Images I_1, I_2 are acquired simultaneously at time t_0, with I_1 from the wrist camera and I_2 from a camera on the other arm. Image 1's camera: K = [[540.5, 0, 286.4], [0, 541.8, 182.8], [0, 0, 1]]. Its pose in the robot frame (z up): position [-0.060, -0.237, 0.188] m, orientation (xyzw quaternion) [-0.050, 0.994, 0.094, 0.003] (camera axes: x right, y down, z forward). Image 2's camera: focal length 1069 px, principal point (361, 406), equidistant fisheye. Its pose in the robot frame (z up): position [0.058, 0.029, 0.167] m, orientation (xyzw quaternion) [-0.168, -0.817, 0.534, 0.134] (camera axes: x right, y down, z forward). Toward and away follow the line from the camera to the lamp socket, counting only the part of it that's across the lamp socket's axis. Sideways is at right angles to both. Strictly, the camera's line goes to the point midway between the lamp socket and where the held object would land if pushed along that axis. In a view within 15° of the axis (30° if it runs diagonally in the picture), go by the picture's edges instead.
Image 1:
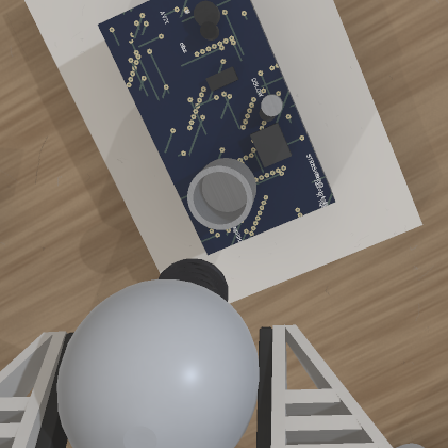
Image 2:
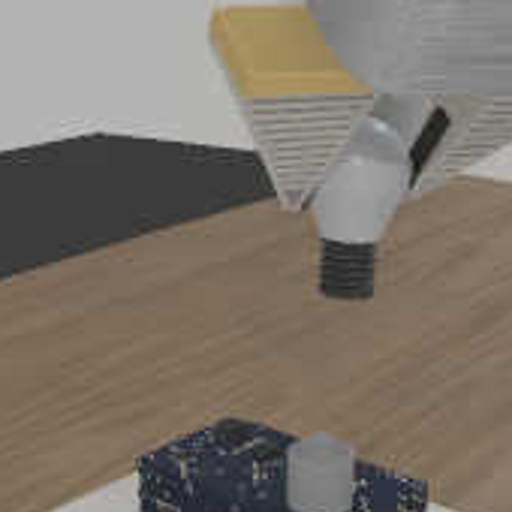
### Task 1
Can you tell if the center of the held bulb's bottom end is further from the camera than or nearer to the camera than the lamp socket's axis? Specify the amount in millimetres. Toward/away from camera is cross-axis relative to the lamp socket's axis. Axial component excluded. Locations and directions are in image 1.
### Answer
further, 7 mm

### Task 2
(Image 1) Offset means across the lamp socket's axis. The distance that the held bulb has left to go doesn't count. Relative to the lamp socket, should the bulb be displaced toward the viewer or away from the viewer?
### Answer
Toward the viewer

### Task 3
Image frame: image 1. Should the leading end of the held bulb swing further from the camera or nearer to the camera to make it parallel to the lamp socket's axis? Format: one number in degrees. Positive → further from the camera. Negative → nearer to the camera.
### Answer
-1.5

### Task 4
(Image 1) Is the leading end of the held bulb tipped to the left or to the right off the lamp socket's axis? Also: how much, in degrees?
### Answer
left, 2.5°

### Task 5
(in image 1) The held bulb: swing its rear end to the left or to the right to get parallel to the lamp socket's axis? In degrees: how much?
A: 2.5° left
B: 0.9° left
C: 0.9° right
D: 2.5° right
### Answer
A

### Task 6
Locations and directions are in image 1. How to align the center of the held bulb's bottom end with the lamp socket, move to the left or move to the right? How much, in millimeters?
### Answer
left, 5 mm

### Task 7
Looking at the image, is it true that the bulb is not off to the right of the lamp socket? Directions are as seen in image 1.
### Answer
No
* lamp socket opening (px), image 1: (220, 198)
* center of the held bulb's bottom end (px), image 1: (192, 291)
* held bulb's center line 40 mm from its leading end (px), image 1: (146, 424)
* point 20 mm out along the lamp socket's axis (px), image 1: (208, 216)
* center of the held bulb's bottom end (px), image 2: (345, 292)
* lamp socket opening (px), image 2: (321, 451)
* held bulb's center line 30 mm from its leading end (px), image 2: (355, 170)
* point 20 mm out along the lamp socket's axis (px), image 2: (323, 381)
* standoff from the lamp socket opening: 46 mm
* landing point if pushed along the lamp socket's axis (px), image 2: (339, 463)
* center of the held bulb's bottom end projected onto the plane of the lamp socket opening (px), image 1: (224, 227)
